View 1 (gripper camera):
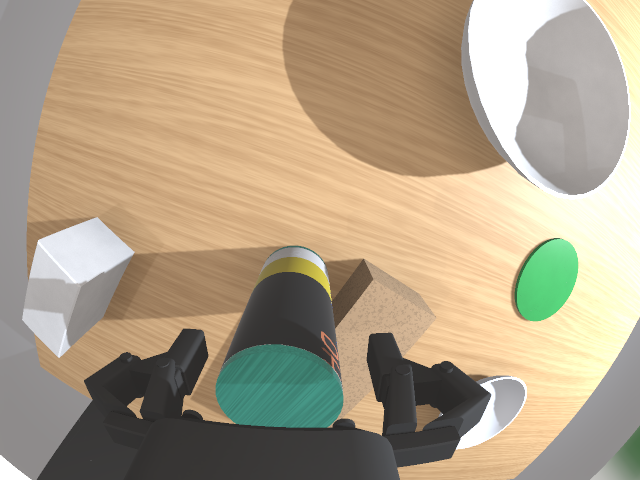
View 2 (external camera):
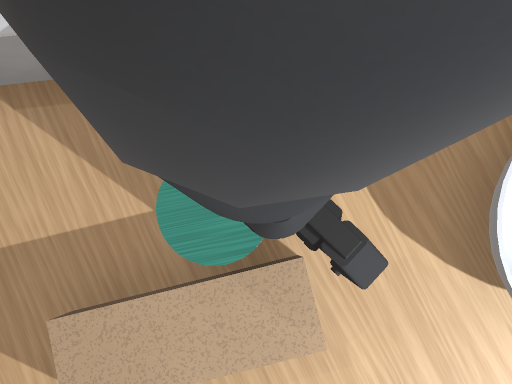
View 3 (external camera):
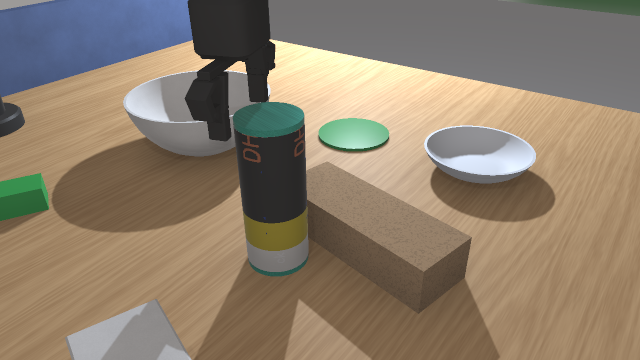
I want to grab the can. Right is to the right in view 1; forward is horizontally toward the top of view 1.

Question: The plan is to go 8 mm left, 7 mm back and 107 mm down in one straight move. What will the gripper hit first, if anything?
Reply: The can
